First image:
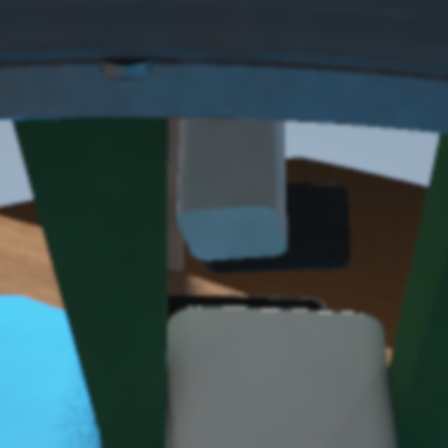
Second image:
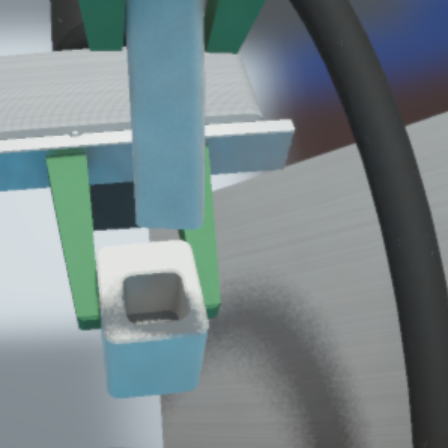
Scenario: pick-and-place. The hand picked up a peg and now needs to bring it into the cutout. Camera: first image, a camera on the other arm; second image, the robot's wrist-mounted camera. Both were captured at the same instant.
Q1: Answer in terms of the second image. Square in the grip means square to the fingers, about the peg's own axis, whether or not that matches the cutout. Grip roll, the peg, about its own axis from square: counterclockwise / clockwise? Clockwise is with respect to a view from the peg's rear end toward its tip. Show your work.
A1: Across its tip, its midline runs from (138, 209) to (203, 211)
Square in the fingers, that would run from (138, 212) to (203, 208)
So it's rolled about 10° clockwise
Answer: clockwise
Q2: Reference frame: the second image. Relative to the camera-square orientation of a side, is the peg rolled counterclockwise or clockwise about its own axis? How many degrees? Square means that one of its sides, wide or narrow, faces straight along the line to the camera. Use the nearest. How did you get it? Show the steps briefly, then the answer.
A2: Across its tip, its midline runs from (138, 209) to (203, 211)
Square to the camera, that would run from (138, 211) to (203, 210)
So it's rolled about 5° clockwise
Answer: clockwise, 5 degrees
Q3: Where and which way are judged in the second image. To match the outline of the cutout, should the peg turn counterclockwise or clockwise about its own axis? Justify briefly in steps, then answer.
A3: Across its tip, its midline runs from (138, 209) to (203, 211)
Matched to the cutout, that would run from (138, 213) to (203, 207)
So it's rolled about 14° clockwise
Answer: counterclockwise
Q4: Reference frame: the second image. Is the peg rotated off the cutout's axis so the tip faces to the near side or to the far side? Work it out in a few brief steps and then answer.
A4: Tip at (171, 210)
30 mm back along its center line: (168, 91)
If it were straight, that would be at (176, 107)
The difference has a component of 17.9 px to the far side
At about 2.74 px/mm, that's 17.9 / 2.74 = 6.5 mm
Its rear end leans asin(6.5 / 30) = 13° that way, so its tip points to the near side
Answer: near side
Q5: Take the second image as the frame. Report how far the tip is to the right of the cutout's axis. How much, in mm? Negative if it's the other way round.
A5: 2.9
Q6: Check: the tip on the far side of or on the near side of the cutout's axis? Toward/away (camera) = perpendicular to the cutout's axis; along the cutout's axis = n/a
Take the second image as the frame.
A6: far side
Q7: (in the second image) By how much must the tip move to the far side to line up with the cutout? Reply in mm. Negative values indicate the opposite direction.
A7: -1.8
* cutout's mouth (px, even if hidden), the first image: (258, 395)
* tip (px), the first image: (232, 234)
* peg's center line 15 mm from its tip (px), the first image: (233, 158)
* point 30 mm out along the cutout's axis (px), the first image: (252, 243)
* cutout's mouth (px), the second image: (155, 295)
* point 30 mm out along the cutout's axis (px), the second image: (158, 218)
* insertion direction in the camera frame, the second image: [0.03, 0.74, 0.67]
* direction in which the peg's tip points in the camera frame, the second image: [0.07, 0.87, 0.49]
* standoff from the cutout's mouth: 30.9 mm
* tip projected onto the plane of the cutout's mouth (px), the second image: (166, 291)
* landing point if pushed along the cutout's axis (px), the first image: (236, 390)
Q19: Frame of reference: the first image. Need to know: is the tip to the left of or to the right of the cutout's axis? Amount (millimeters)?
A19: left, 3.1 mm
